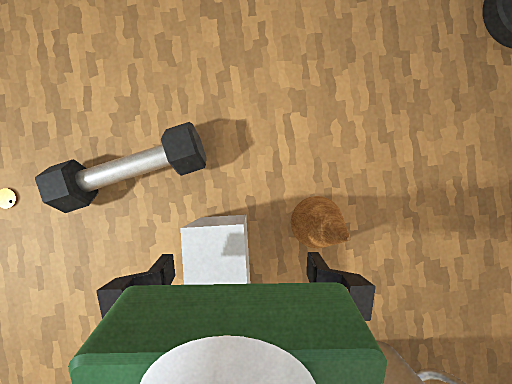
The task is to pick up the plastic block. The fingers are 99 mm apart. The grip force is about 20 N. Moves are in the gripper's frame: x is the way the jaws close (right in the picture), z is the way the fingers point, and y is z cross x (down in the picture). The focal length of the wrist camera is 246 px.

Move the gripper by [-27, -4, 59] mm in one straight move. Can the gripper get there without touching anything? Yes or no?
Yes
